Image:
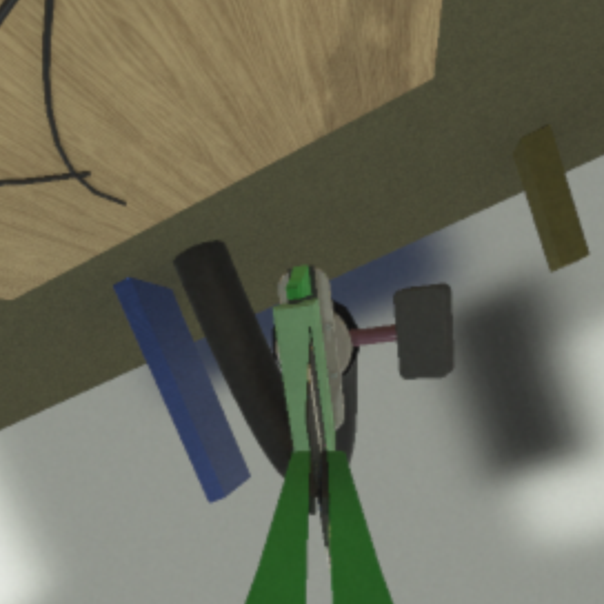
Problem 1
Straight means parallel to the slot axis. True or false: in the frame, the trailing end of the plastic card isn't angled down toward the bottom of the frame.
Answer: False

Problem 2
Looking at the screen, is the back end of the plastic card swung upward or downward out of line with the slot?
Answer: downward

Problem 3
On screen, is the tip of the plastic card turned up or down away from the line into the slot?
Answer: up

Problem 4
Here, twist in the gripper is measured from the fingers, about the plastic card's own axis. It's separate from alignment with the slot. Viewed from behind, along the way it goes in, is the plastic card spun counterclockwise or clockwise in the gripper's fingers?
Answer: counterclockwise

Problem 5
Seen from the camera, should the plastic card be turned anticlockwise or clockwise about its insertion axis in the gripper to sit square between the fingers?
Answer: Clockwise

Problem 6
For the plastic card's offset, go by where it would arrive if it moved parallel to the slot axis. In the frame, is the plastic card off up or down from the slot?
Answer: down

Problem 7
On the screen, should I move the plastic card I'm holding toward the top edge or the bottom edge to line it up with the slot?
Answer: top

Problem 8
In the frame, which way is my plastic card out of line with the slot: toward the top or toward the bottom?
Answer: bottom
